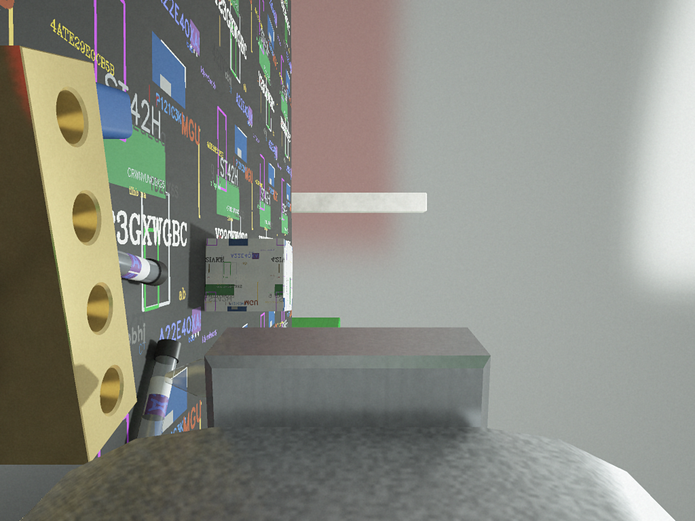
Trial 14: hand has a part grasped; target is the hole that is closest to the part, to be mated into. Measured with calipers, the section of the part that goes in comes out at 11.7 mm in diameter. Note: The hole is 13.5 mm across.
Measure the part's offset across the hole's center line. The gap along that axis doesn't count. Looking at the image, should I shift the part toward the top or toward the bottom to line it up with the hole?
Shift it toward the bottom of the image.
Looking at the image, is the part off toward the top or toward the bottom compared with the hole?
It's off toward the top of the image.
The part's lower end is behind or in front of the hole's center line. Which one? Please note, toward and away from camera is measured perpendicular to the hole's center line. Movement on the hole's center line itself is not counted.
Behind
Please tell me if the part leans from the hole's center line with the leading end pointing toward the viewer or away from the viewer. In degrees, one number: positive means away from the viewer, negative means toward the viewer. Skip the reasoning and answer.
0
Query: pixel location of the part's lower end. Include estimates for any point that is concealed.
(166, 377)
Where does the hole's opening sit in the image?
(112, 390)
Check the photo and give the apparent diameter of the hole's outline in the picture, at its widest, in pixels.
46 px
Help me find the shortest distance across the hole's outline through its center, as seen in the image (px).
20 px
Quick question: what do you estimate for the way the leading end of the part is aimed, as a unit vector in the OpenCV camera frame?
[-1.00, 0.00, 0.00]
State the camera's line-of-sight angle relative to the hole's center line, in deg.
65°
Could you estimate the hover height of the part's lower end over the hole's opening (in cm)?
1.51 cm
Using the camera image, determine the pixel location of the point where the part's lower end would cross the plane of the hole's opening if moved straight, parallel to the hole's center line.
(117, 377)
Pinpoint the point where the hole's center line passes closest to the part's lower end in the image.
(162, 390)
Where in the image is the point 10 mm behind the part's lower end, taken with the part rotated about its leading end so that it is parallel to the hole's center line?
(198, 377)
